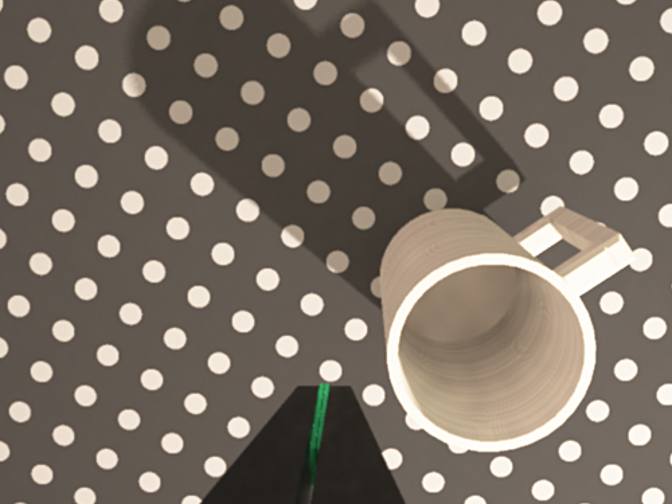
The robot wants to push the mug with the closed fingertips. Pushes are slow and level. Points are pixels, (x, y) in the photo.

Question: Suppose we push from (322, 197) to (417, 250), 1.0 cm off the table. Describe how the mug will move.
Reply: It slides along with almost no turn.
